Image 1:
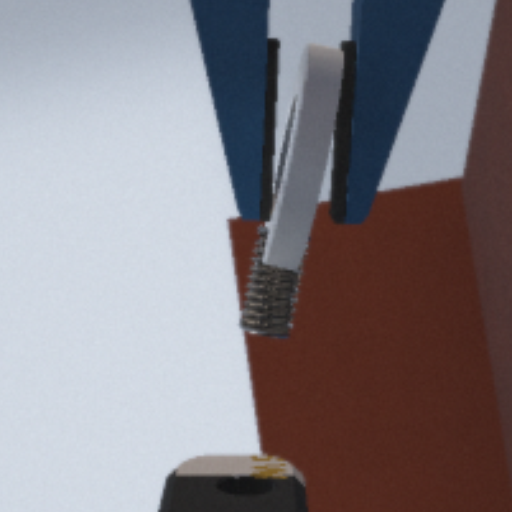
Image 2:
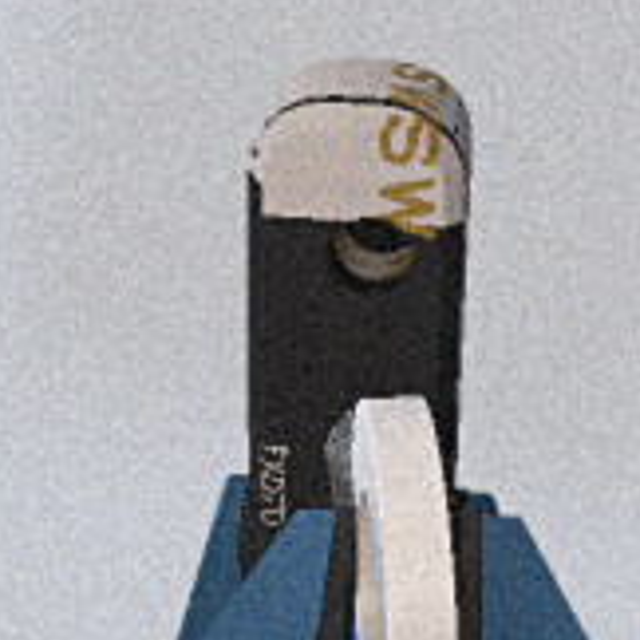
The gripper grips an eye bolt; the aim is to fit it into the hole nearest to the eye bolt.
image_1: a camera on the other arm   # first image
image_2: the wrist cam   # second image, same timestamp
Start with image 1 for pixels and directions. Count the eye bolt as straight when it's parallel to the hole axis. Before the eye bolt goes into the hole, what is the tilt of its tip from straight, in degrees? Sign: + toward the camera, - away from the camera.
+4°

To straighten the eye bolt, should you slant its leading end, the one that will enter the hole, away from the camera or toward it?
away

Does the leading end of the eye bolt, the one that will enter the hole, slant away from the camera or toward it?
toward

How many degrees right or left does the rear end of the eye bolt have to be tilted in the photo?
12° left.

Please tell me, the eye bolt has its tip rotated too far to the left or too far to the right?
Too far to the left.

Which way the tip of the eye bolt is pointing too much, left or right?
It points too much to the left.

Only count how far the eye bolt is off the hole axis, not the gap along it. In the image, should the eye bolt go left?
Yes

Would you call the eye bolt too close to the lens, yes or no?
Yes

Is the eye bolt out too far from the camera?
No

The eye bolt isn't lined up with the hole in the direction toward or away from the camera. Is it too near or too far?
Too near
